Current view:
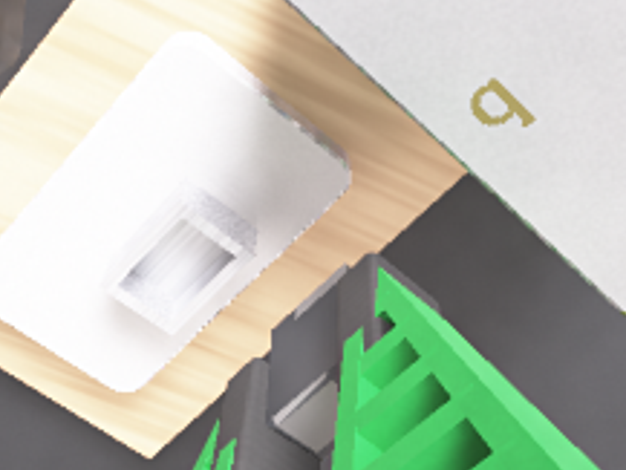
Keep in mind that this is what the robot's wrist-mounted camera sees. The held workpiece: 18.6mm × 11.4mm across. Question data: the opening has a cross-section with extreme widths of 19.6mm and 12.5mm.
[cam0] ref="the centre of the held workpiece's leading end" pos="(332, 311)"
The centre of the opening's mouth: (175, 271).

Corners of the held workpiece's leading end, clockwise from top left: (280, 325), (345, 266), (386, 297), (320, 354)
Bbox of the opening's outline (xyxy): [116, 216, 236, 322]
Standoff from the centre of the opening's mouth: 0.92 cm
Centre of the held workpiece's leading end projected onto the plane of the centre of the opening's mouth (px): (331, 280)
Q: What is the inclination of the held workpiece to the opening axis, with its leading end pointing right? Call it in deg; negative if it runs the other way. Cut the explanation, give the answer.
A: 0
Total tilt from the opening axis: 1°
